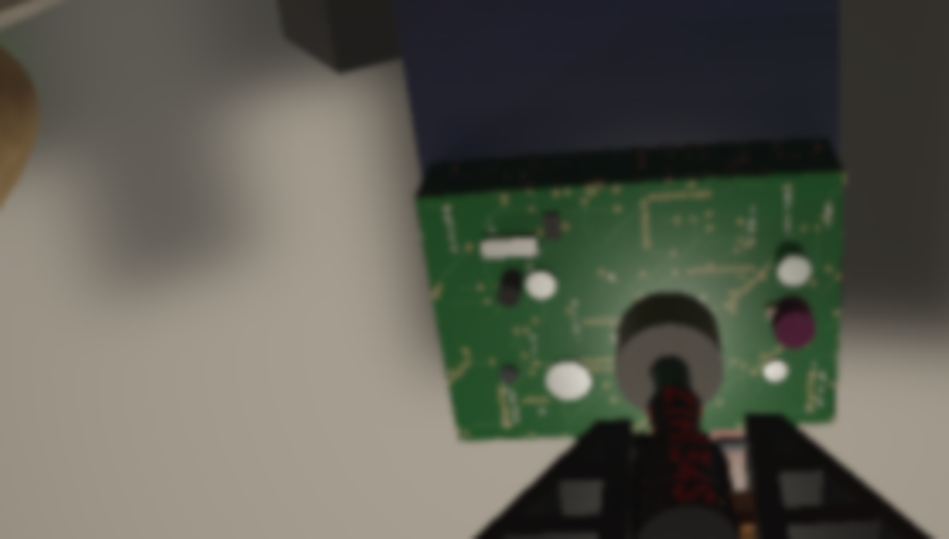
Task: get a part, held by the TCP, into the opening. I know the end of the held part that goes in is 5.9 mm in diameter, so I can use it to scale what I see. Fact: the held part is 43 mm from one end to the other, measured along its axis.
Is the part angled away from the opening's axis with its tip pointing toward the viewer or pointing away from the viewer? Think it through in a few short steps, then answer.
If it were straight, the part would be seen about 33° from end-on
It's seen about 29° from end-on
Its back end leans 33 - 29 = 4° toward the viewer, so its tip points away from the viewer
Answer: away
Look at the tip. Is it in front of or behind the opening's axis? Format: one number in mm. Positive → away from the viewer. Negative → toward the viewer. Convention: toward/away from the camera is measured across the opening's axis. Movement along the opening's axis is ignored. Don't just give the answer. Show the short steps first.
Tip at x=671, y=374, opening at x=669, y=372
Gap along the axis ≈ 10.7 mm
Pushed straight in, it lands at x=669, y=339
Its miss has a component of 33.0 px toward the viewer
Scale that way ≈ 5.15 px/mm
Offset = 33.0 / 5.15 = 6.4 mm
Answer: -6.4
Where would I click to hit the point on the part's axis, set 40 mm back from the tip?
x=685, y=532
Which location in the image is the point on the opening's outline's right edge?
x=689, y=371
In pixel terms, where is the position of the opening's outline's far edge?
x=670, y=388
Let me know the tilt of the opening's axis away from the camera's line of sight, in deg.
33°
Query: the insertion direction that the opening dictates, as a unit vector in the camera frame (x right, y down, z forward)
[0.05, -0.50, 0.86]
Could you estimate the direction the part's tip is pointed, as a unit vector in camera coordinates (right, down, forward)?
[0.04, -0.43, 0.90]
